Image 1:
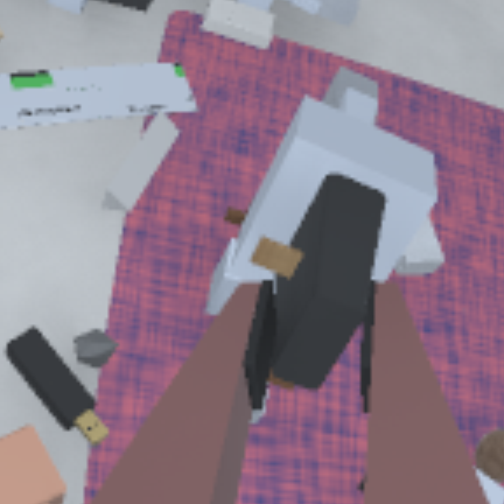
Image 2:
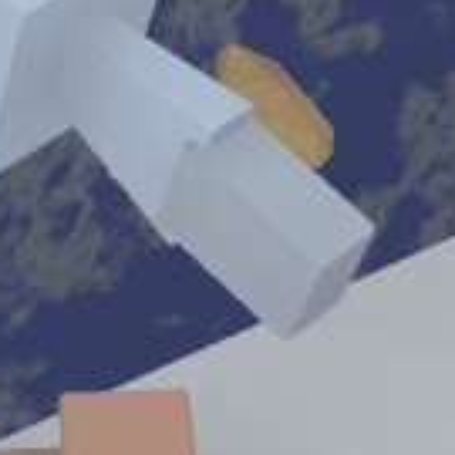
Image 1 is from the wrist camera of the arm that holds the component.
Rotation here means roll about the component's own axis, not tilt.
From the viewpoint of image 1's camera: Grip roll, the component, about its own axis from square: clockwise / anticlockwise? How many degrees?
Clockwise, 28°
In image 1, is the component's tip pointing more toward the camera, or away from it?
Away
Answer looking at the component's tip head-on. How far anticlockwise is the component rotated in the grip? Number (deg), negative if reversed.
28
